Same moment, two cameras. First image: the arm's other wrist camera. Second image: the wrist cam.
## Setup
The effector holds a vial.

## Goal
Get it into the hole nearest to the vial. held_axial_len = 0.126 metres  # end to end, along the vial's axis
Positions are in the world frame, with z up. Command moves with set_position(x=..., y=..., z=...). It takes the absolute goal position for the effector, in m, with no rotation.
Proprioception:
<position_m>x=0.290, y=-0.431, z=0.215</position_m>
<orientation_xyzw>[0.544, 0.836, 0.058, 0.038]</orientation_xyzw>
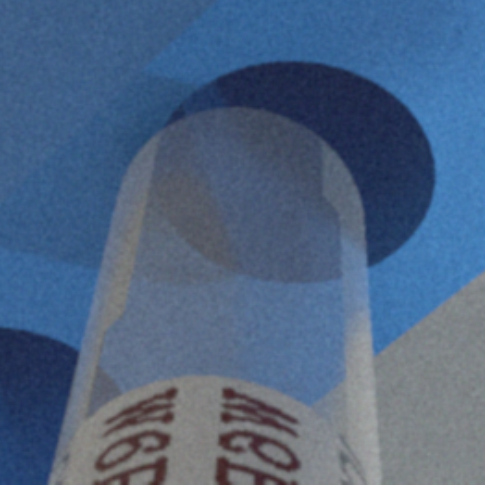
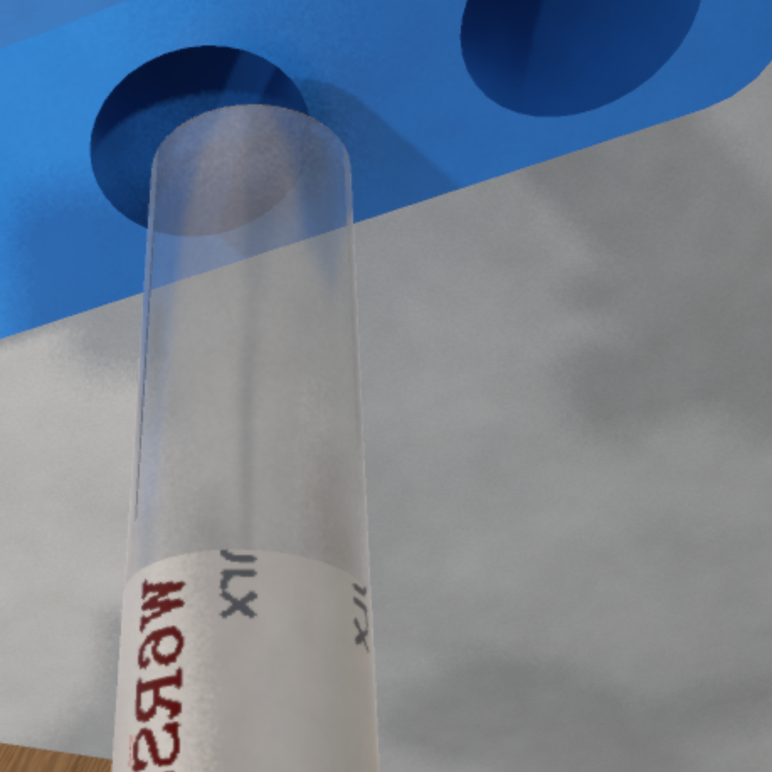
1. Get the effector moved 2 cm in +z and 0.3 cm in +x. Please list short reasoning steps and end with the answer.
Now at x=0.290, y=-0.431, z=0.215
Move by x=0.003, y=0.000, z=0.020
x: 0.290 + 0.003 = 0.293
y: -0.431 + 0.000 = -0.431
z: 0.215 + 0.020 = 0.235
Answer: set_position(x=0.293, y=-0.431, z=0.235)
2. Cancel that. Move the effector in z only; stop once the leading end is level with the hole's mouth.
set_position(x=0.290, y=-0.431, z=0.210)
